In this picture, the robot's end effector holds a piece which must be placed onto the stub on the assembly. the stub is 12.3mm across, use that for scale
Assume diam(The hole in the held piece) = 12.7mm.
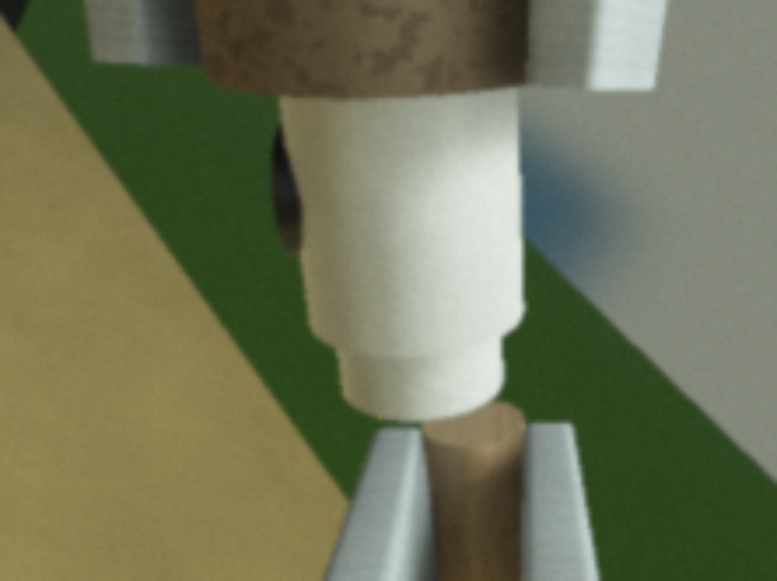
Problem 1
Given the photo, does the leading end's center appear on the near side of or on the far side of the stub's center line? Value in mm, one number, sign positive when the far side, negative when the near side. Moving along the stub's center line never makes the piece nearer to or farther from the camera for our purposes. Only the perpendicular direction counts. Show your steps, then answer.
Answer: Leading end at [423, 383], stub at [473, 422]
Gap along the axis ≈ 9.2 mm
Pushed straight on, it lands at [431, 458]
Its miss has a component of 31.8 px to the near side
Scale that way ≈ 3.96 px/mm
Offset = 31.8 / 3.96 = 8.0 mm
Answer: -8.0
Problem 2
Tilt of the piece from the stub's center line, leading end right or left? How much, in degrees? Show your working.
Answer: Leading end at [423, 383]
30 mm back along its center line: [400, 102]
If it were straight, that would be at [393, 100]
The difference has a component of 7.1 px right
At about 10.59 px/mm, that's 7.1 / 10.59 = 0.7 mm
Its rear end leans asin(0.7 / 30) = 1° that way, so its leading end points left
Answer: 1 degree left
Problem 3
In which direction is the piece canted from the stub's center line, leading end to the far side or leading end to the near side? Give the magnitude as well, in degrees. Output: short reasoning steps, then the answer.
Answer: If it were straight, the piece would be seen about 66° from end-on
It's seen about 63° from end-on
Its rear end leans 66 - 63 = 3° to the near side, so its leading end points to the far side
Answer: 3 degrees to the far side
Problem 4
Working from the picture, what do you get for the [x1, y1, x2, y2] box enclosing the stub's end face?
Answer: [422, 399, 523, 446]
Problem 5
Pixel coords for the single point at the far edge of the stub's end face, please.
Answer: [470, 400]
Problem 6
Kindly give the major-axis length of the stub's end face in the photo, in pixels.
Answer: 102
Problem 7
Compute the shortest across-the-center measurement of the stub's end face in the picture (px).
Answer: 46
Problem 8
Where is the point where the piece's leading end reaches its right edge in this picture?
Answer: [501, 378]
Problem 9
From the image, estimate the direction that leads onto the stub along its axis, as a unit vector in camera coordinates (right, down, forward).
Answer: [0.04, 0.91, 0.42]
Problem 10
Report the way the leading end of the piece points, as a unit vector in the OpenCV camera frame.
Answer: [0.01, 0.89, 0.45]
